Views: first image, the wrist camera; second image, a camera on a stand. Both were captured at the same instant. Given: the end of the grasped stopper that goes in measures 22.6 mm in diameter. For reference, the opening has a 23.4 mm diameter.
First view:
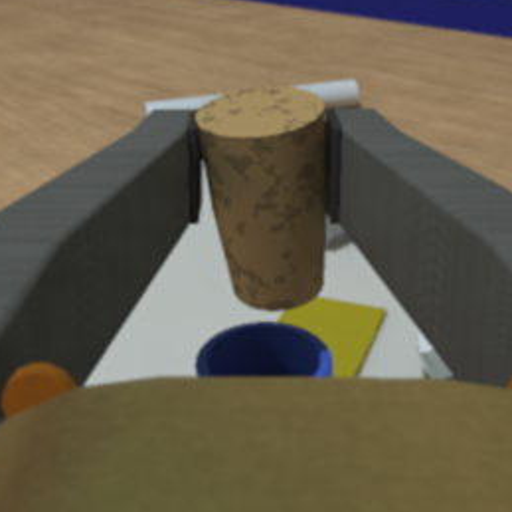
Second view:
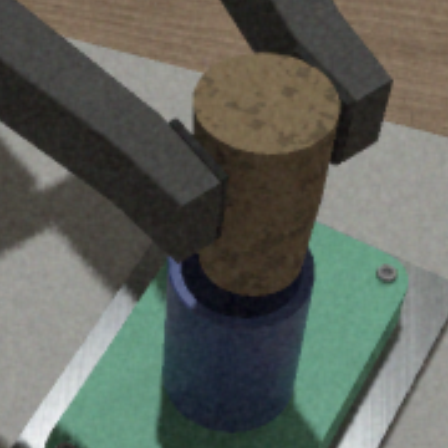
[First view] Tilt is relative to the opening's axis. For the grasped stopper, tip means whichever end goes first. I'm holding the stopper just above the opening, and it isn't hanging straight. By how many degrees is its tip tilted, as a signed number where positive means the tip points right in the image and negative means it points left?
4°
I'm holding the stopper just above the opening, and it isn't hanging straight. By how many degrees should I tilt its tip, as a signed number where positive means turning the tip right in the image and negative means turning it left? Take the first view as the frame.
-4°
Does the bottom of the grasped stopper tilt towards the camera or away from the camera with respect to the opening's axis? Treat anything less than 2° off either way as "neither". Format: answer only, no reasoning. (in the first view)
away
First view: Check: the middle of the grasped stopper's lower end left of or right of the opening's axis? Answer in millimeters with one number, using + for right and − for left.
3.7
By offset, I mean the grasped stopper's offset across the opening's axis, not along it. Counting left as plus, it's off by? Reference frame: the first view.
-3.7 mm
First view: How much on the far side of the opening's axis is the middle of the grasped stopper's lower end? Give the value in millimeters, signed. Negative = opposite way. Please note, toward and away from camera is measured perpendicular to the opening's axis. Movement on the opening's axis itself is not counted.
6.0
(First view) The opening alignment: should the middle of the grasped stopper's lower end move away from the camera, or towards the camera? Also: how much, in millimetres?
6.0 mm towards
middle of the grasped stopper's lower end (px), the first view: (278, 283)
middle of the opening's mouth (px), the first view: (263, 358)
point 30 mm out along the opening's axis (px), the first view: (257, 223)
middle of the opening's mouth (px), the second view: (241, 266)
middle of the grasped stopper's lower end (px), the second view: (250, 255)
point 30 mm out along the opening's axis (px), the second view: (253, 170)
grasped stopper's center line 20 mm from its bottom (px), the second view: (258, 179)
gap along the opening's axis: 13.7 mm
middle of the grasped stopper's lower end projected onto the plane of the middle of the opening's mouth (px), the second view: (245, 296)
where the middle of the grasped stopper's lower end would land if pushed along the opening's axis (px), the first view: (280, 340)
